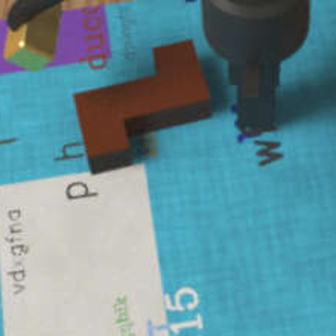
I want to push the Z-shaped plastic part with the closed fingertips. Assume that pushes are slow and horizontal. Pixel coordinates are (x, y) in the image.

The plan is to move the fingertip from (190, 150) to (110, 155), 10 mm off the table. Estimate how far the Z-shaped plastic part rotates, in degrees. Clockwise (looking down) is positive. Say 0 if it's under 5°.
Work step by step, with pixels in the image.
In the image, it goes mostly left.
The center of mass is at (142, 106).
The push's line passes below the center of mass.
Pushing left, below the center of mass, turns it clockwise.
Answer: 22
